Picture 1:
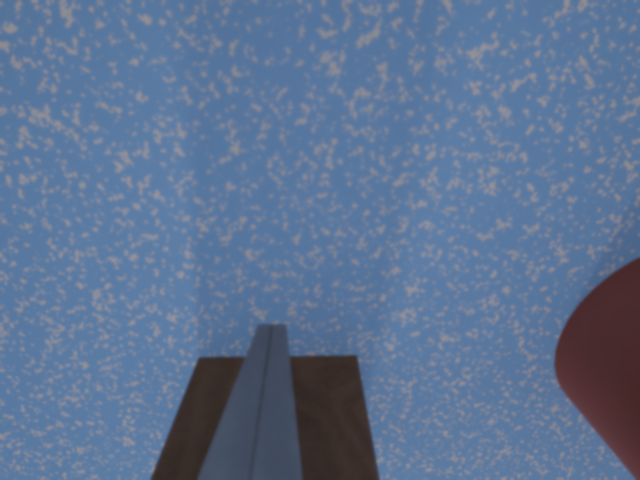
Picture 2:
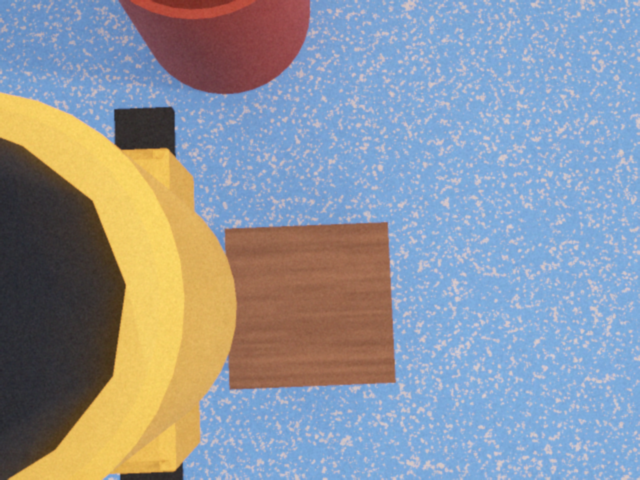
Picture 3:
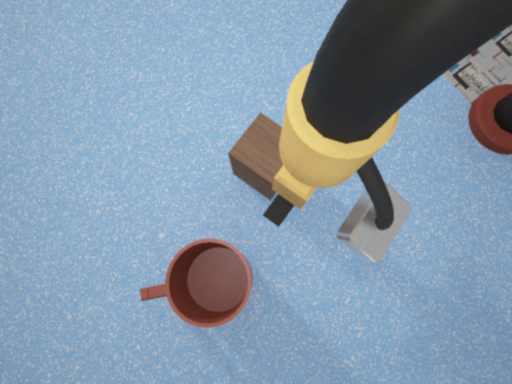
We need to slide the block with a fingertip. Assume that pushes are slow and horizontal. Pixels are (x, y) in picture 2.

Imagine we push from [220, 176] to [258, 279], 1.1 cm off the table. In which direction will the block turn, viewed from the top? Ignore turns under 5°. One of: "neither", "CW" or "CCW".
CCW
